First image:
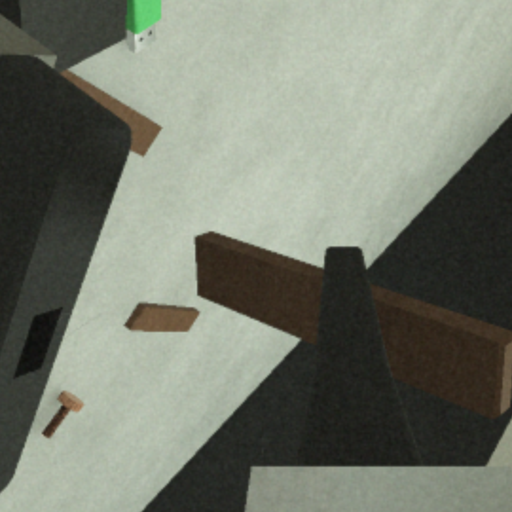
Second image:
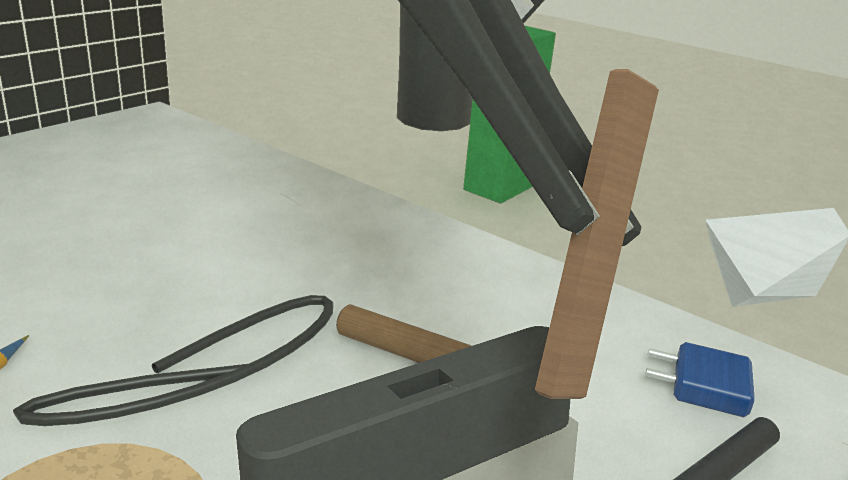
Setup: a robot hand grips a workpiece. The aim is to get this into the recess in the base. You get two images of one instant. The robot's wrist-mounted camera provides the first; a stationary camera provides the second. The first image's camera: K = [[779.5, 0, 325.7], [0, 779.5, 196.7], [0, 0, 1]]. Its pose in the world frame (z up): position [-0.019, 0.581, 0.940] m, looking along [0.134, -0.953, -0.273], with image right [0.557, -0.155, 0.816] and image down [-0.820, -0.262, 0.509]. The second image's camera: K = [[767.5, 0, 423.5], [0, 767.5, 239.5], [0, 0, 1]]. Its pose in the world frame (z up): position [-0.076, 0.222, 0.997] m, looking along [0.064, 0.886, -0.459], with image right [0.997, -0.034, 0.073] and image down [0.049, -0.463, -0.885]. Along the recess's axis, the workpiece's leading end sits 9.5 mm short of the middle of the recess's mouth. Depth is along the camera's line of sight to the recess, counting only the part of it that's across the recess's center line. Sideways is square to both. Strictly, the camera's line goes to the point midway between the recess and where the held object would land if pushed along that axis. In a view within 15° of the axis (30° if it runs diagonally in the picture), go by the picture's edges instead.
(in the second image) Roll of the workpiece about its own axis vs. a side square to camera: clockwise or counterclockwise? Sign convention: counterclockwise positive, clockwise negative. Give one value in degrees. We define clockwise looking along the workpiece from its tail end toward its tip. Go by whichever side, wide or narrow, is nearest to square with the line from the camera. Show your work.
Across its tip, its midline runs from (554, 394) to (565, 398)
Square to the camera, that would run from (553, 394) to (567, 398)
So it's rolled about 33° clockwise
Answer: -33

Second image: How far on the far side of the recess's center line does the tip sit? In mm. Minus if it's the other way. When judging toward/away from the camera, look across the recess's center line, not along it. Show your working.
The second image: tip at (560, 396), recess at (420, 383)
The first image: tip at (202, 262), recess at (37, 343)
Let g be the gap along the axis, d the offset away from the second image's camera, and s the offset to the right in the second image
s ≈ 40.0 mm
In the second image it looks -3.4 mm out along the axis: 0.85 g + 0.53 d - 0.05 s = -3.4
In the first image it looks 14.1 mm out along the axis: 0.86 g - 0.51 d - 0.07 s = 14.1
Solving: g = 9.3 mm, d = -17.5 mm
Answer: -17.5

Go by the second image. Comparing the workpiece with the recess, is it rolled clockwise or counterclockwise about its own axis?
Counterclockwise

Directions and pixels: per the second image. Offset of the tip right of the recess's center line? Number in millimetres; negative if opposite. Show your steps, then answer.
Tip at (560, 396), recess at (420, 383)
Gap along the axis ≈ 9.5 mm
Pushed straight in, it lands at (557, 425)
Its miss has a component of 138.6 px right
Scale that way ≈ 3.46 px/mm
Offset = 138.6 / 3.46 = 40.1 mm
Answer: 40.1

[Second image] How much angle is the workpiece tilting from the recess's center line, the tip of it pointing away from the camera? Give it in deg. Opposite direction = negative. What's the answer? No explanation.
-22

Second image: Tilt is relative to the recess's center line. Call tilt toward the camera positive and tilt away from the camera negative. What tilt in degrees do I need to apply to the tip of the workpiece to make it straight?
-22°

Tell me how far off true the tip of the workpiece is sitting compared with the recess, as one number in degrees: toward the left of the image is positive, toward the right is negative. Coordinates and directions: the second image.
11°
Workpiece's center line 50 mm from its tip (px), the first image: (349, 317)
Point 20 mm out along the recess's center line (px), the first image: (92, 396)
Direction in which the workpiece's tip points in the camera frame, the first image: [-0.75, -0.19, 0.63]
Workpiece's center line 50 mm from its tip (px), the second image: (602, 217)
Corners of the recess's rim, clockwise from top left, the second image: (386, 385), (439, 368), (454, 380), (400, 398)
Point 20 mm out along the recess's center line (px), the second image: (421, 324)
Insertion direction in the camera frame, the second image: [-0.01, 0.93, 0.37]
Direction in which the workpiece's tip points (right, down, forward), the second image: [-0.23, 0.97, 0.02]
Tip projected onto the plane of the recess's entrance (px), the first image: (177, 242)
